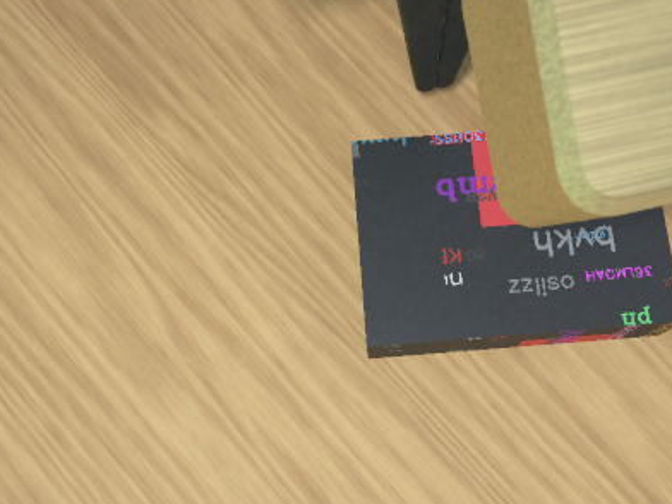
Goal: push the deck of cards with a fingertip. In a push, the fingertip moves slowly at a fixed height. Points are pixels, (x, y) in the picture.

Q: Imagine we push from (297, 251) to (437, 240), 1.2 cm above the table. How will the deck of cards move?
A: It slides along with almost no turn.
